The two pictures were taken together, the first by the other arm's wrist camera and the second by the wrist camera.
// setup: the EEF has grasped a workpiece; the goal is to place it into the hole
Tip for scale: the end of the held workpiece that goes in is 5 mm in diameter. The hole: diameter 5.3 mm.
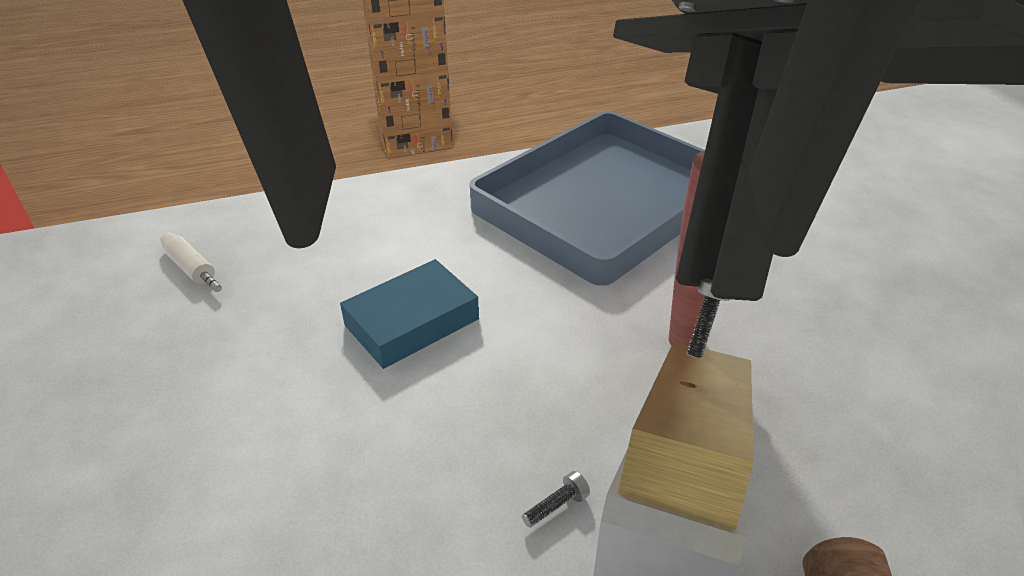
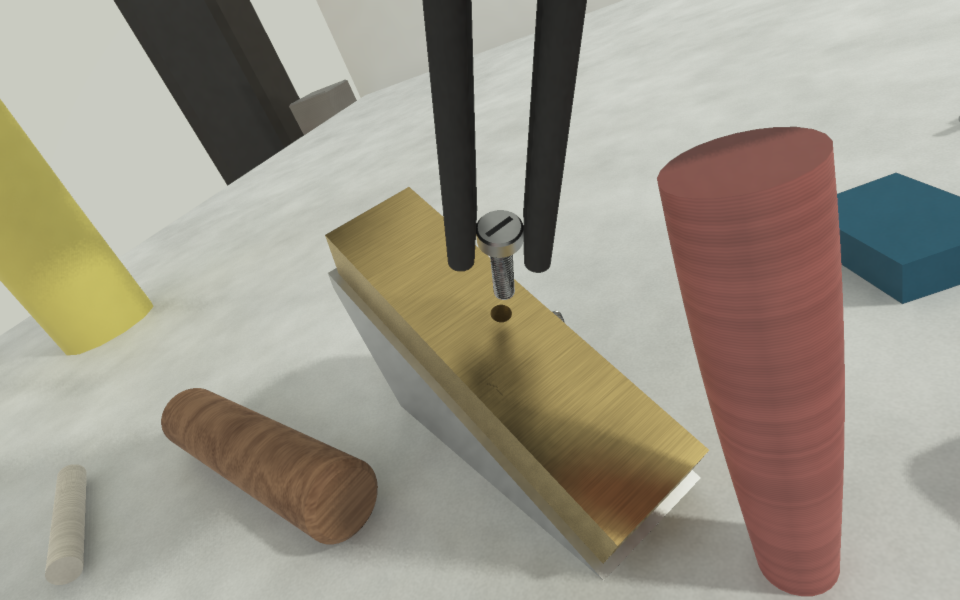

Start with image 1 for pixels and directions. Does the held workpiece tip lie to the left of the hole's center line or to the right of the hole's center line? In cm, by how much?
0.0 cm
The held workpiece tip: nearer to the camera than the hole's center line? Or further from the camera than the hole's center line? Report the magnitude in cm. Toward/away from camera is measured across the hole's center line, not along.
0.0 cm
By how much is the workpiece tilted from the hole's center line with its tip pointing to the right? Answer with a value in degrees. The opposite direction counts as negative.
-4
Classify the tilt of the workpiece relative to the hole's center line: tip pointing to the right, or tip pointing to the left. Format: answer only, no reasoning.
Left
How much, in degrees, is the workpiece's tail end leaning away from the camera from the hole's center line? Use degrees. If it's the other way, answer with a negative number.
-1
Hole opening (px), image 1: (688, 384)
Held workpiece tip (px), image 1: (694, 355)
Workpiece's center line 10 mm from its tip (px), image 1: (704, 324)
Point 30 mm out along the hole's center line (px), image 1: (711, 288)
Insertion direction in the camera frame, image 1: [-0.18, 0.96, 0.19]
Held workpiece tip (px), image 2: (504, 291)
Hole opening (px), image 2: (501, 313)
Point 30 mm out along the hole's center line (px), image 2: (503, 229)
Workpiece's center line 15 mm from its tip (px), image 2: (501, 251)
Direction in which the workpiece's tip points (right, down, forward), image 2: [0.08, 0.54, 0.84]
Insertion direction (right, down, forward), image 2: [0.02, 0.58, 0.81]
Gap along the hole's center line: 0.9 cm
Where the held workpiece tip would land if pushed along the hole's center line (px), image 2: (503, 313)
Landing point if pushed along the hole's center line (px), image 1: (687, 383)
